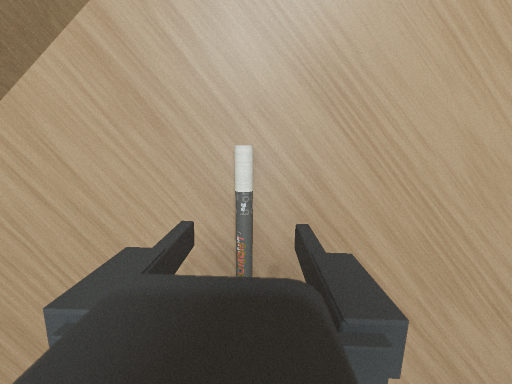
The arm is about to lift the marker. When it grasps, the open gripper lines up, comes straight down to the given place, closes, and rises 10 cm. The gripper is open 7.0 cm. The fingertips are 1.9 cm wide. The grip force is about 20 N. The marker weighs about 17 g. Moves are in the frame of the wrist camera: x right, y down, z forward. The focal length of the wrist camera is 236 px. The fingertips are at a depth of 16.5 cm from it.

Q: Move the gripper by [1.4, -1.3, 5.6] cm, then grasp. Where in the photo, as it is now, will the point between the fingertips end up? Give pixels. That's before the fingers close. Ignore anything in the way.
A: [262, 210]

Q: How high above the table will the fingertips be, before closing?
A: 0.4 cm

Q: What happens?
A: It's held firmly, and lifts cleanly.

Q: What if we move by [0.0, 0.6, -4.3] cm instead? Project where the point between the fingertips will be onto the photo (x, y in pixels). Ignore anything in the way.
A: [240, 261]

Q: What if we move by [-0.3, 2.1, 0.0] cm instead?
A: [239, 264]
